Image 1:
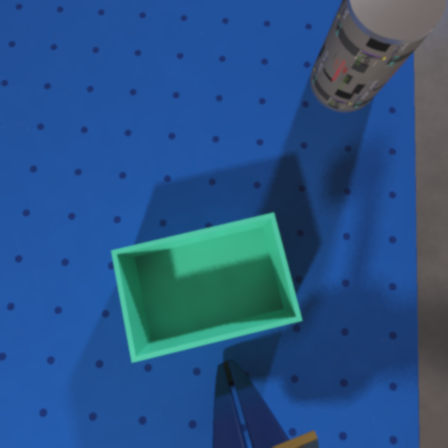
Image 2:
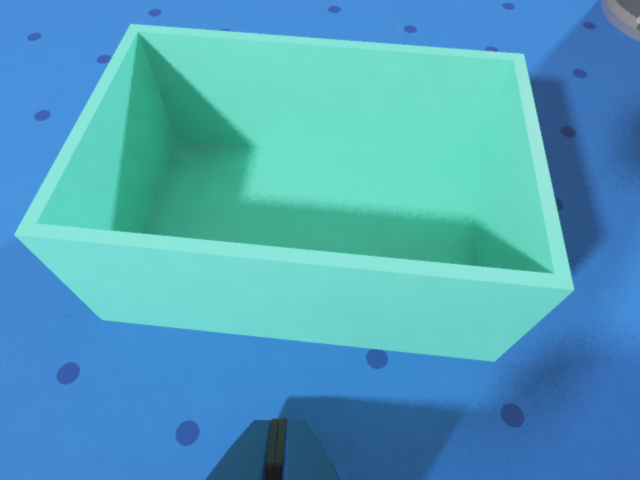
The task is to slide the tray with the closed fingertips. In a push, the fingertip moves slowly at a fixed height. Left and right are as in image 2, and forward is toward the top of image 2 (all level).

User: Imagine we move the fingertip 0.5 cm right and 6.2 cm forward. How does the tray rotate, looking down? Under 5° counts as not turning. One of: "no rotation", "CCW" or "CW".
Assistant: no rotation

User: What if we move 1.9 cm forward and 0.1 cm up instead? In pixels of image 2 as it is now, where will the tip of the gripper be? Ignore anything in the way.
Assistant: (282, 370)
